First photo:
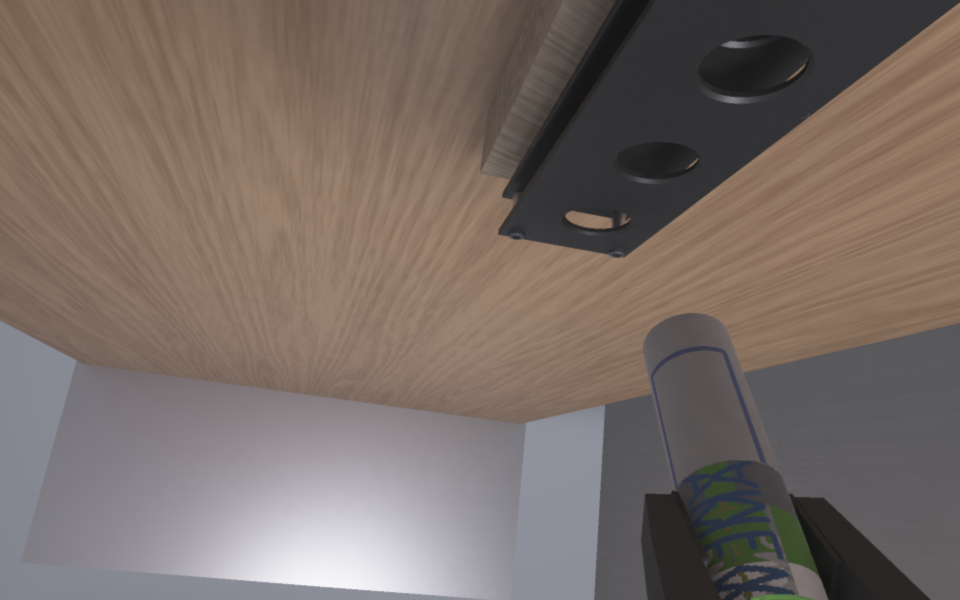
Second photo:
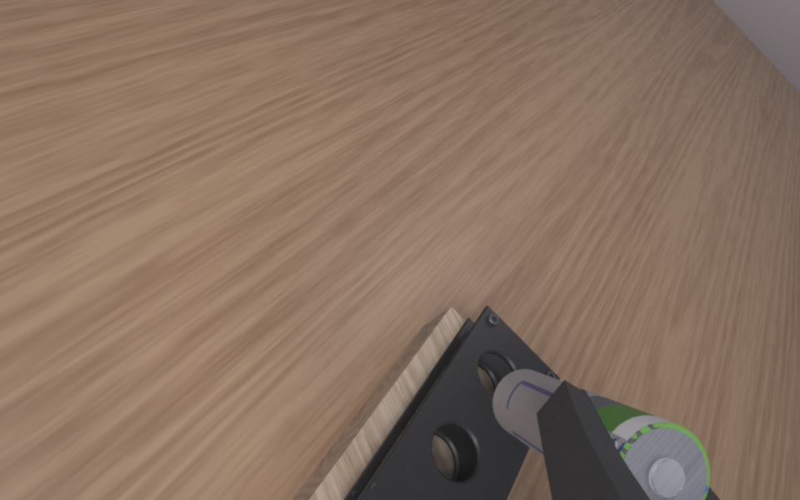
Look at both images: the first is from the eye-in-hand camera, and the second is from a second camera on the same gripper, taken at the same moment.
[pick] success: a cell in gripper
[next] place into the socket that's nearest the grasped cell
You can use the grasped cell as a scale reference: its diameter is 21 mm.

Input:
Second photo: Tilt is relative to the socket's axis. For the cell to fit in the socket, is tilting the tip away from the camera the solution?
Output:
No
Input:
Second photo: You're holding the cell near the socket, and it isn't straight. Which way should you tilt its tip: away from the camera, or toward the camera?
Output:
toward
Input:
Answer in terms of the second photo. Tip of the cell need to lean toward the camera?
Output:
Yes
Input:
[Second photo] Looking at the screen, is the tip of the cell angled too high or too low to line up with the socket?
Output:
Too high
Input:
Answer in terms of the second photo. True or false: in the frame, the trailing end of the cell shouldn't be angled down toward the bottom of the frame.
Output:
True
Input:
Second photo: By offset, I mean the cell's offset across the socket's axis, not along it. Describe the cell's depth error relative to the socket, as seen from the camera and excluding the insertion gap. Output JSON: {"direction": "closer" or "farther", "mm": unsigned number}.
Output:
{"direction": "closer", "mm": 5.7}
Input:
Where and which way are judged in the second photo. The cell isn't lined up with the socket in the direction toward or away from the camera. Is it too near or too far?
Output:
Too near
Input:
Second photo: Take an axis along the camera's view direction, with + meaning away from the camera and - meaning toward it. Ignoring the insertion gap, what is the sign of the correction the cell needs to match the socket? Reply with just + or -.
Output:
+
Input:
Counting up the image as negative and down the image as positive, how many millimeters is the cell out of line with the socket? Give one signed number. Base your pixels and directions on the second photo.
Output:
-6.7 mm
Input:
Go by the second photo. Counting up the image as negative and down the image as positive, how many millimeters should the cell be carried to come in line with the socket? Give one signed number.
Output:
+6.7 mm
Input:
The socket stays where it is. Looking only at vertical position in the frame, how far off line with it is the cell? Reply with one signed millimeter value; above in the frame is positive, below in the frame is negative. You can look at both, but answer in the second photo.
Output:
+6.7 mm
